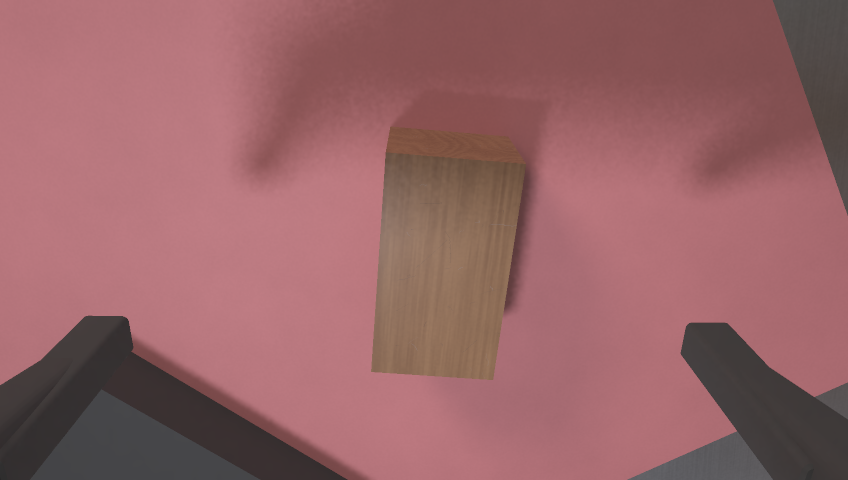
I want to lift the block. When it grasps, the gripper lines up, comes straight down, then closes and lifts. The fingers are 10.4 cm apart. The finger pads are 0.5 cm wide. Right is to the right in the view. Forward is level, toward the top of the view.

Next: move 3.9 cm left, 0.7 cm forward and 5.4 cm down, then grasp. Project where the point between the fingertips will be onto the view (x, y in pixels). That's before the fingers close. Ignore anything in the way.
(262, 208)

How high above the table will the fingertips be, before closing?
0.8 cm

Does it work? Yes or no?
No
